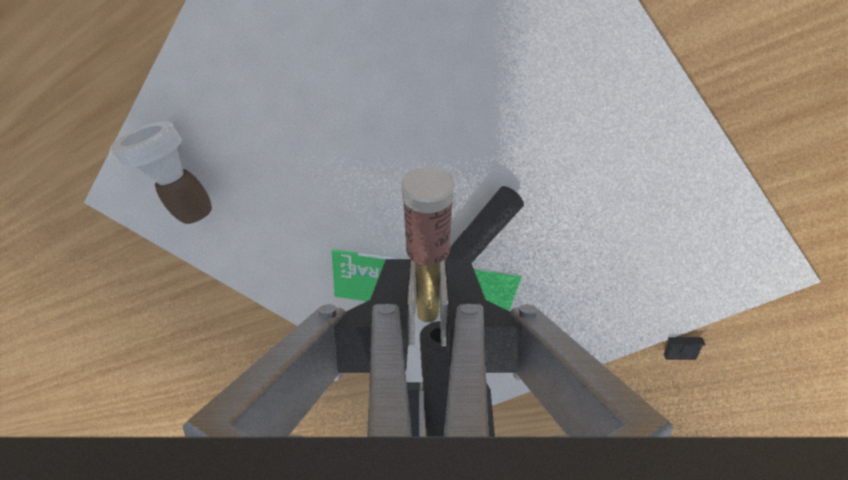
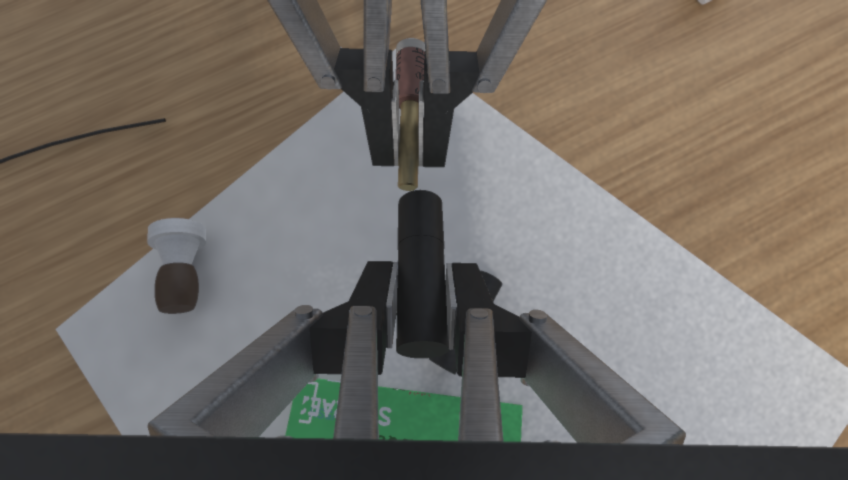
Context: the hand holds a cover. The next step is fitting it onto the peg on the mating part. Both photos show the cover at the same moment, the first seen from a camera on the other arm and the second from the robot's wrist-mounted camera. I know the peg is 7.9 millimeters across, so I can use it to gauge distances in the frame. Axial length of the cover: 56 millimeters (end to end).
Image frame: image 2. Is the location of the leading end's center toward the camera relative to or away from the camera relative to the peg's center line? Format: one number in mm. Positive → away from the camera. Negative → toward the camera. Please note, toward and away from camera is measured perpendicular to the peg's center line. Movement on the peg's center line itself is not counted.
-4.3
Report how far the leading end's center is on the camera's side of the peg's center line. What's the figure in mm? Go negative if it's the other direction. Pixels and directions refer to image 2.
4.3
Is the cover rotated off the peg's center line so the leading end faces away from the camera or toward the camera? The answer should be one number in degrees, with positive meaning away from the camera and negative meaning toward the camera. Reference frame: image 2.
19.3
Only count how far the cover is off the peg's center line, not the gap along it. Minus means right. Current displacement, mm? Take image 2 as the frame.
-5.0 mm
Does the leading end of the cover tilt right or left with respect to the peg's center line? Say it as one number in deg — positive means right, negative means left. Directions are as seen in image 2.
-1.5
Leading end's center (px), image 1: [441, 334]
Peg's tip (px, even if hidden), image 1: [427, 314]
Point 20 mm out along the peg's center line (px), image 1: [427, 340]
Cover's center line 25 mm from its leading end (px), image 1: [442, 382]
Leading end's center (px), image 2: [420, 203]
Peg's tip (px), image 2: [407, 187]
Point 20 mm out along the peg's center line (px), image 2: [406, 237]
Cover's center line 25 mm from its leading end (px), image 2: [421, 260]
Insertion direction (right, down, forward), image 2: [0.02, -0.97, 0.24]
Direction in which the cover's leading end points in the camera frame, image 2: [-0.02, -0.84, 0.54]
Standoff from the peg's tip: 7.6 mm
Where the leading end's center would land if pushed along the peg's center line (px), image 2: [420, 184]
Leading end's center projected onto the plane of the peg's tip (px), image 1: [442, 324]
